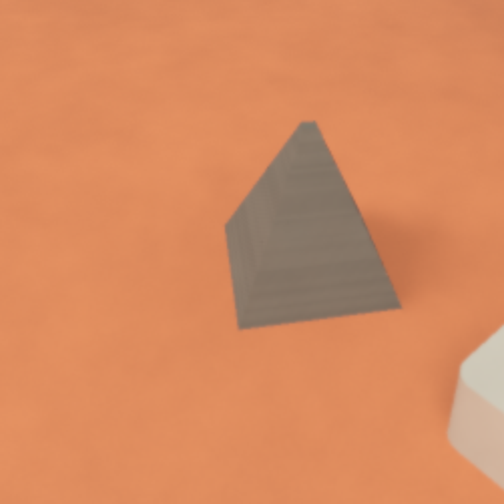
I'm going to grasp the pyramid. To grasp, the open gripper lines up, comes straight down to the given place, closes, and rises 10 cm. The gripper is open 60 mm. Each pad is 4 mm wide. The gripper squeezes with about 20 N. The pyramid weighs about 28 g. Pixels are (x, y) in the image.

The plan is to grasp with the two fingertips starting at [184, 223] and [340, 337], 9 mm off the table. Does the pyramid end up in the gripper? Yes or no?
No
